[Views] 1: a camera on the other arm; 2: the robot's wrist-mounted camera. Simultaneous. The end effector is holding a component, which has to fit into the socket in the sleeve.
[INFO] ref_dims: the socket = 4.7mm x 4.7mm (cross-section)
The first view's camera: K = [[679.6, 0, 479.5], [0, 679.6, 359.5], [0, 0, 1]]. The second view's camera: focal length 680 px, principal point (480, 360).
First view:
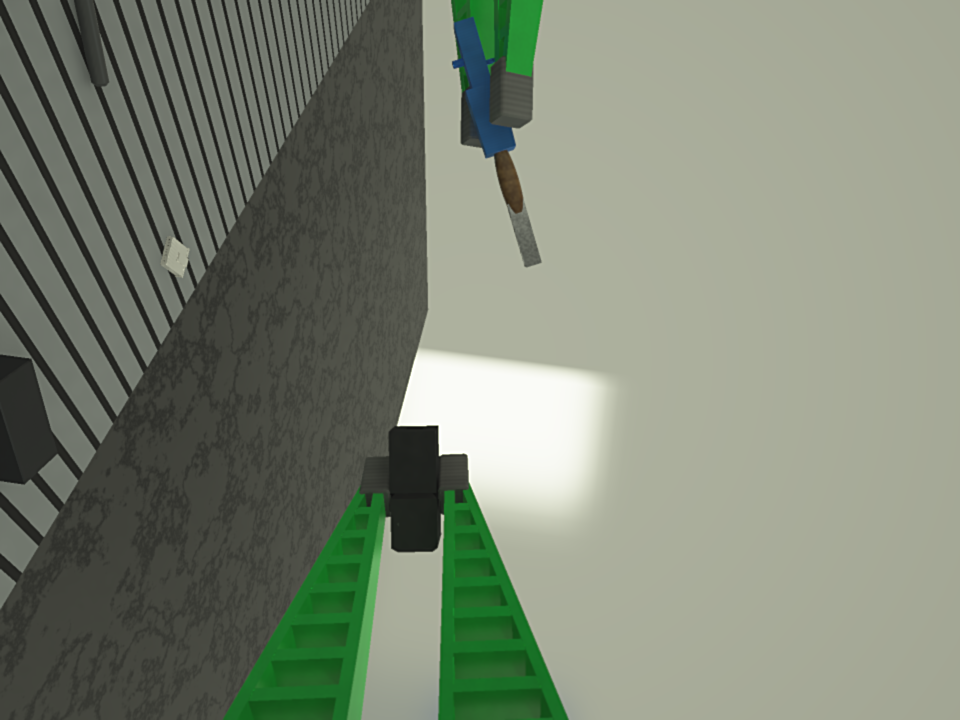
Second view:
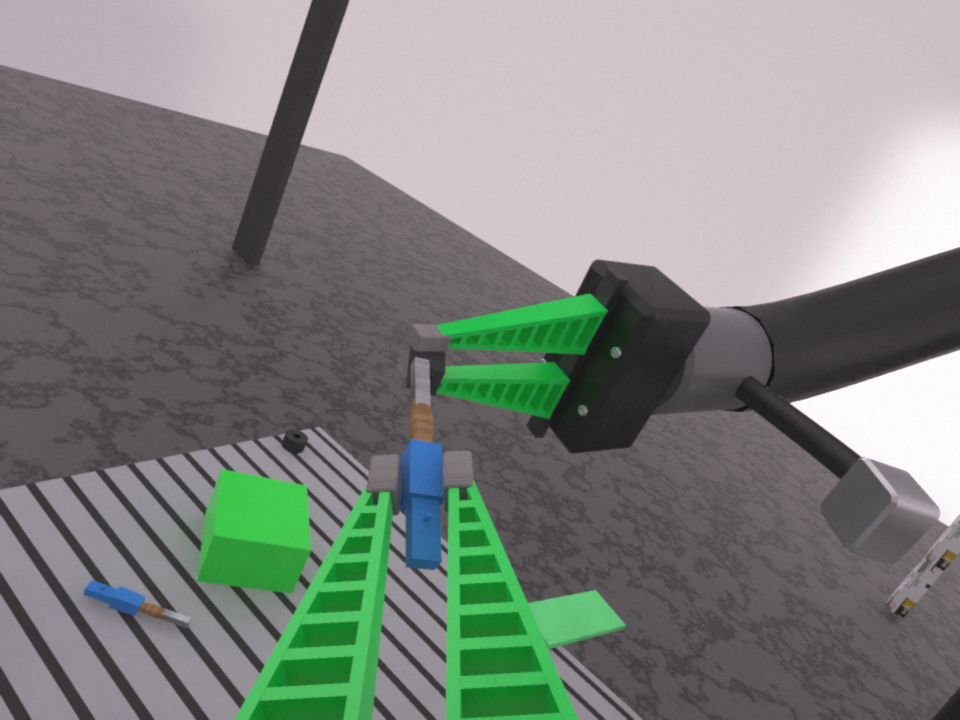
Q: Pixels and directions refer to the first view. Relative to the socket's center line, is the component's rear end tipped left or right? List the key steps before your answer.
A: Leading end at (533, 265)
50 mm back along its center line: (479, 78)
If it were straight, that would be at (529, 78)
The difference has a component of 51.9 px left
At about 3.79 px/mm, that's 51.9 / 3.79 = 13.7 mm
Its rear end leans asin(13.7 / 50) = 16° that way, so its leading end points right
Final answer: left

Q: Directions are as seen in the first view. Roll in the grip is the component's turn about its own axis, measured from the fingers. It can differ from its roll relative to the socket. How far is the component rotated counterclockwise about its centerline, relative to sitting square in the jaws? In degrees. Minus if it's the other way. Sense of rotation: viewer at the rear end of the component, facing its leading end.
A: -24

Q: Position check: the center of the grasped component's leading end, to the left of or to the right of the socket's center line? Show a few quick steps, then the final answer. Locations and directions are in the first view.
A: Leading end at (533, 265), socket at (414, 428)
Gap along the axis ≈ 42.2 mm
Pushed straight in, it lands at (536, 420)
Its miss has a component of 121.7 px right
Scale that way ≈ 3.78 px/mm
Offset = 121.7 / 3.78 = 32.2 mm
Final answer: right

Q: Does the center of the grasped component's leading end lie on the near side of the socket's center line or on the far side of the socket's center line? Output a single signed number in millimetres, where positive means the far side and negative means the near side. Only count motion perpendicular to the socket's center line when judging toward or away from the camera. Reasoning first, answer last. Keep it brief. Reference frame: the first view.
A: The first view: leading end at (533, 265), socket at (414, 428)
The second view: leading end at (419, 363), socket at (425, 380)
Let g be the gap along the axis, d the offset away from the first view's camera, and s the offset to the right in the first view
s ≈ 32.2 mm
In the first view it looks 43.0 mm out along the axis: 0.99 g + 0.13 d - 0.01 s = 43.0
In the second view it looks -2.0 mm across the axis (right is positive): -0.96 d + 0.29 s = -2.0
Solving: g = 42.2 mm, d = 11.8 mm
Final answer: 11.8

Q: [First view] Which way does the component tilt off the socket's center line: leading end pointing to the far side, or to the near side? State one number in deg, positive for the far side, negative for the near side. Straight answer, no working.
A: 8

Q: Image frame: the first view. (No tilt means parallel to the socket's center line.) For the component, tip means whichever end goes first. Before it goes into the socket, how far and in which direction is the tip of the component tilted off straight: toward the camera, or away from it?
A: 8° away from the camera

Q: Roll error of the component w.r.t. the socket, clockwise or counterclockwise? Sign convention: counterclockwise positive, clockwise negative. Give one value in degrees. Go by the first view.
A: 1
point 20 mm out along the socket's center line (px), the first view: (412, 350)
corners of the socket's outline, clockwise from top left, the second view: (421, 373), (433, 377), (429, 386), (417, 383)
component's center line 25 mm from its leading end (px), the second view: (421, 431)
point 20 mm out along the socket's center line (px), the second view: (424, 411)
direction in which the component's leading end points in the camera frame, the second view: [-0.07, -0.76, 0.64]
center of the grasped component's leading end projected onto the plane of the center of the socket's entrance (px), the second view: (423, 299)

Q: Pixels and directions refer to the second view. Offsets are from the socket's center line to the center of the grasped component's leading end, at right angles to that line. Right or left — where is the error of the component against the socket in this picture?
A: Left

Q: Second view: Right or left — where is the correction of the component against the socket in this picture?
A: Right
